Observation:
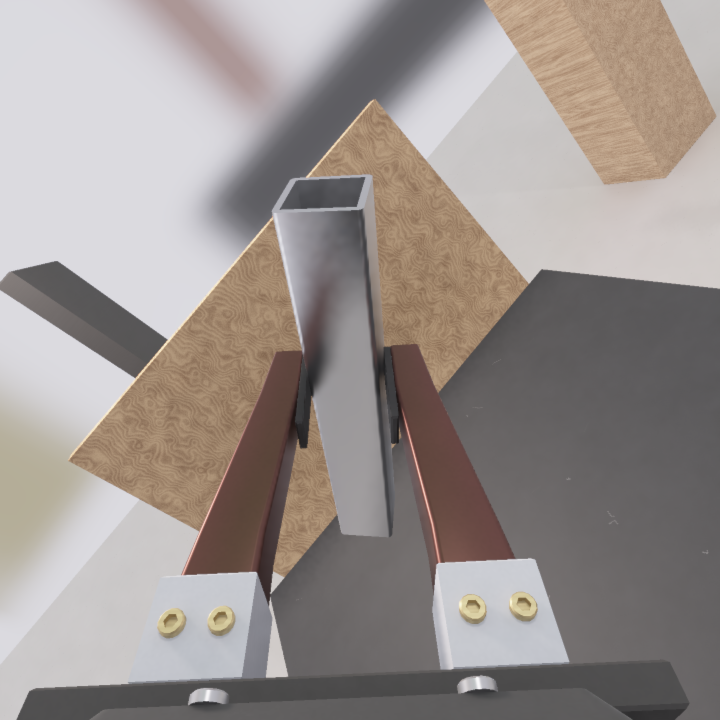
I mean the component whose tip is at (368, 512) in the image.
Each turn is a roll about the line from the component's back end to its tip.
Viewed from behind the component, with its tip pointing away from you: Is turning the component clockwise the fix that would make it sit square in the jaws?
no

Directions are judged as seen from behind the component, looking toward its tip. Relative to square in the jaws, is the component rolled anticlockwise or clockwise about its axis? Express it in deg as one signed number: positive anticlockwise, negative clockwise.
-8.4

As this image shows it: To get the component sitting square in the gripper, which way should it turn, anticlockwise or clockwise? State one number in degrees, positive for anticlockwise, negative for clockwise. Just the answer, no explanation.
+8.4

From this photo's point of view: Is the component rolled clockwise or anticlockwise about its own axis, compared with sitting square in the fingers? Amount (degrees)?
clockwise, 8.4 deg
